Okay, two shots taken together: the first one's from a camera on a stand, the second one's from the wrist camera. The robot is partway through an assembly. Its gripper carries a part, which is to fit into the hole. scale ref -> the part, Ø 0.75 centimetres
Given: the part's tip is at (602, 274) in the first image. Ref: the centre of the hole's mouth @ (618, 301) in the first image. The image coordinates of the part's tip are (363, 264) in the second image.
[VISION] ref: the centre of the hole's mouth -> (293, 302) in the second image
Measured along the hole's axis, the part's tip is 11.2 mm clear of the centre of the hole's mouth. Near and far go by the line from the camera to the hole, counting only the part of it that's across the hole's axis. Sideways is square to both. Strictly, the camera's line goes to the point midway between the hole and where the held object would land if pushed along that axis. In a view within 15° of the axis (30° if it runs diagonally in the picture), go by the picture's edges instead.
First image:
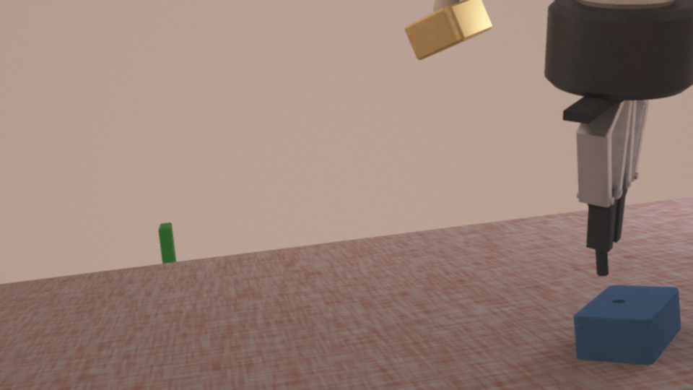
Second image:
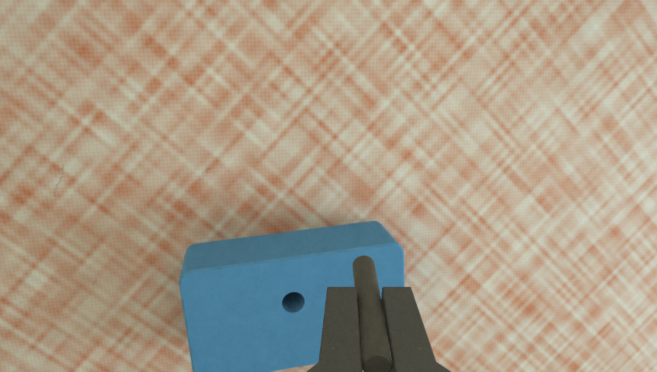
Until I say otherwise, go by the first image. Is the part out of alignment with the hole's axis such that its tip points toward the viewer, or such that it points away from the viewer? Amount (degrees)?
Away, 12°
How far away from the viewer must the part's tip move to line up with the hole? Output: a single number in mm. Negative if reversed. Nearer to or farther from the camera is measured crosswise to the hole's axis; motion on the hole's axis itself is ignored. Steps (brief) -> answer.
The first image: tip at (602, 274), hole at (618, 301)
The second image: tip at (363, 264), hole at (293, 302)
Let g be the gap along the axis, d the offset away from the first image's camera, and s the offset to the right in the first image
s ≈ -8.5 mm
In the first image it looks 17.5 mm out along the axis: 0.97 g + 0.25 d = 17.5
In the second image it looks 25.8 mm across the axis (right is positive): 0.99 d + 0.14 s = 25.8
Solving: g = 11.0 mm, d = 27.3 mm
So: -27.3
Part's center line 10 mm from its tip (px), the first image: (601, 259)
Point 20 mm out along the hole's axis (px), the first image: (616, 269)
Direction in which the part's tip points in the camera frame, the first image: [0.14, 0.94, 0.30]
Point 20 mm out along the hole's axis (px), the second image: (300, 331)
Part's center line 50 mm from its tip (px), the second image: (377, 363)
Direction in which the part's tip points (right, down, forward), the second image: [0.00, -0.33, 0.94]
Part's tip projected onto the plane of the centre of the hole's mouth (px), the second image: (355, 252)
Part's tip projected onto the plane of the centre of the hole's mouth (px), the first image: (603, 291)
